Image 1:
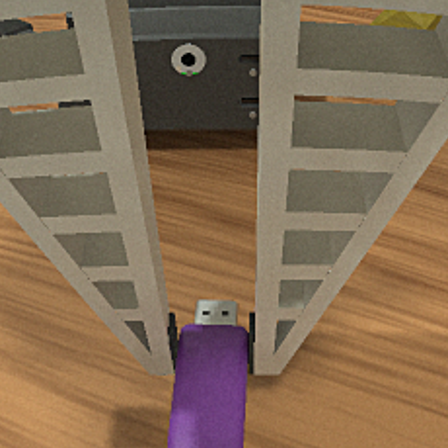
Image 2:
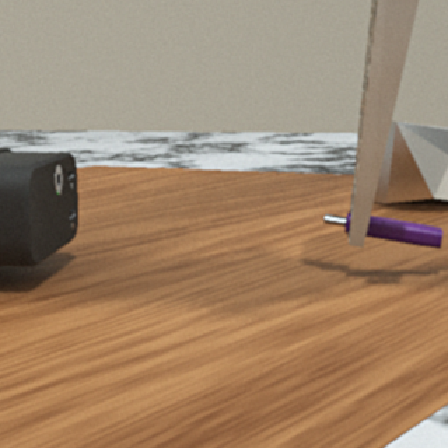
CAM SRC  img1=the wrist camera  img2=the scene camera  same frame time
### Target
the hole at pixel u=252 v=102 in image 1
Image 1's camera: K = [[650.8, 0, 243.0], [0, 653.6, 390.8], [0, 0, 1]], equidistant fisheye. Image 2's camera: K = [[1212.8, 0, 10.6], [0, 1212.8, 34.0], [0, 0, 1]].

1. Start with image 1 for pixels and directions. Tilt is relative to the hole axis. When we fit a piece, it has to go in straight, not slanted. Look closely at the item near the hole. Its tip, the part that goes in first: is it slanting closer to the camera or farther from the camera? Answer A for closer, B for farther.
A

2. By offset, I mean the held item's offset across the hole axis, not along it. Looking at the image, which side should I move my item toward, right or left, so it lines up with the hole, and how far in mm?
Right, 6.5 mm

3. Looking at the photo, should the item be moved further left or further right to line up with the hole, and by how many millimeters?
Further right, 6.5 mm
